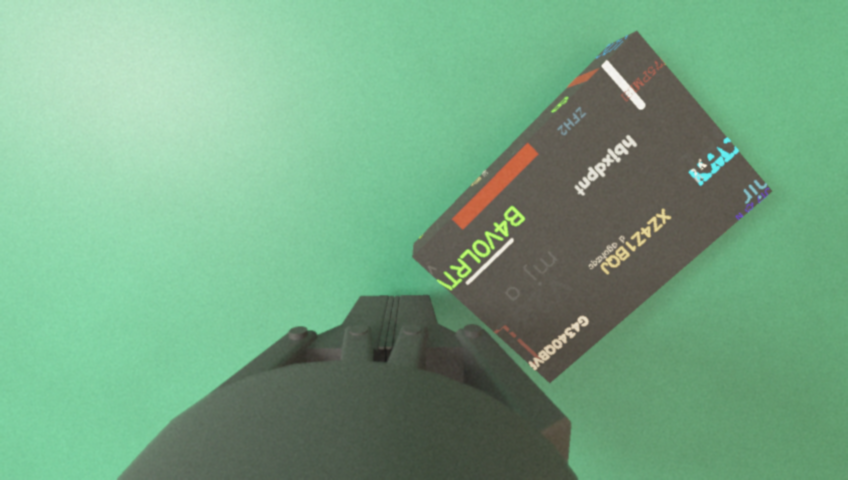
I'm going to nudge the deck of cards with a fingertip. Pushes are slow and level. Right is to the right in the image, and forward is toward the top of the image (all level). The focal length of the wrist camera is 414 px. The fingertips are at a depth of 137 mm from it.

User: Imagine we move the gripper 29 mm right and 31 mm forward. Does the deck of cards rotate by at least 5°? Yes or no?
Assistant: Yes

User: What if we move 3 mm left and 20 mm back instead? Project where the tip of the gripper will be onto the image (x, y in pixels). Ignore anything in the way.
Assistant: [388, 378]
